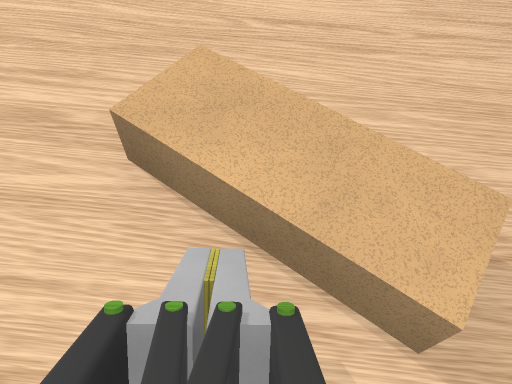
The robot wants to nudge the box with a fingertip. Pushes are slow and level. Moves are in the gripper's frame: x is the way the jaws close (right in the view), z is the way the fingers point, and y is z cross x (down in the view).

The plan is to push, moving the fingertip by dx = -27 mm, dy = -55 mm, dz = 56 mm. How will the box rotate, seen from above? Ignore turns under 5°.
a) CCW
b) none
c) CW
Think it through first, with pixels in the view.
The push goes from [215, 276] to [171, 130].
In the view, it goes mostly up.
The center of mass is at [293, 176]. Projected to the push's height, it's at [294, 169].
The push's line passes left of the center of mass.
Pushing up, left of the center of mass, turns it clockwise.
Answer: c
